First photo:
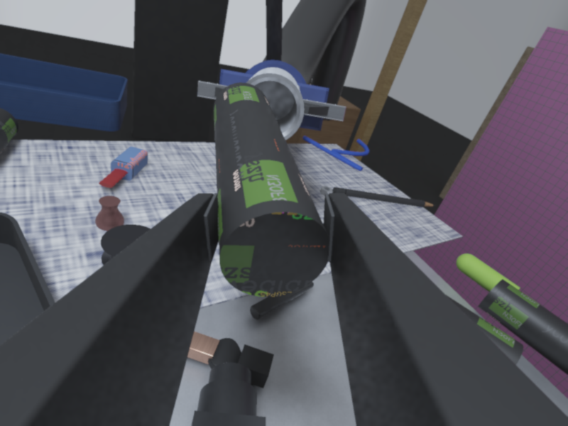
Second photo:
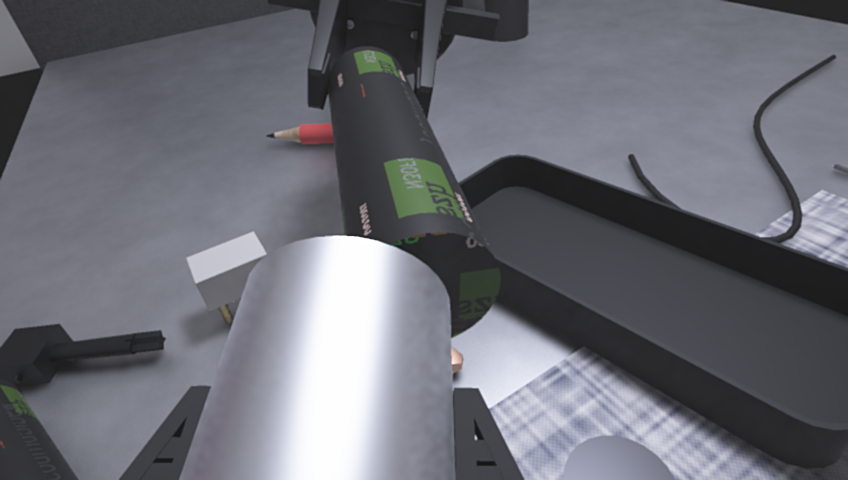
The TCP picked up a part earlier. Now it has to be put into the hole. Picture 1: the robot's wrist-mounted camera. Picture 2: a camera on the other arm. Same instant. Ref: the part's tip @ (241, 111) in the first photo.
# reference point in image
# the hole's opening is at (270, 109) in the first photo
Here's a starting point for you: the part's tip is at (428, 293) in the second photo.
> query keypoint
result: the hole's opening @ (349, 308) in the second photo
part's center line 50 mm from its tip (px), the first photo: (250, 147)
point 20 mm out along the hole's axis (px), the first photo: (268, 115)
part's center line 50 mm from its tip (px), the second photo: (393, 177)
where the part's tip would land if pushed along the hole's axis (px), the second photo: (427, 316)
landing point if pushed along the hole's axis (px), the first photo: (243, 109)
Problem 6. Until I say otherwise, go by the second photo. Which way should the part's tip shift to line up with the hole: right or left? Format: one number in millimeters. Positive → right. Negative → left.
-16
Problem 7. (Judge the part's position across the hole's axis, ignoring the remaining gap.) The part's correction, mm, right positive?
-16 mm
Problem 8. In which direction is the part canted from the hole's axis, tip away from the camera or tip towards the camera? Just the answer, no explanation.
towards
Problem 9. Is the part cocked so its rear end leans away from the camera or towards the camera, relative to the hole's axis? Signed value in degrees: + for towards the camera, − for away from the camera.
-9
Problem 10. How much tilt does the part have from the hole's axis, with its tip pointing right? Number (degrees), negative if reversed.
11
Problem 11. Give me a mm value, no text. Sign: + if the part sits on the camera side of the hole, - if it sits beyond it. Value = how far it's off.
-1
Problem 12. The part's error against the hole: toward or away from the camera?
Away
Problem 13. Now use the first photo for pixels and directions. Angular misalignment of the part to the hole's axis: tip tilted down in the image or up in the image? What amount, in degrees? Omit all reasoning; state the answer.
up, 9°
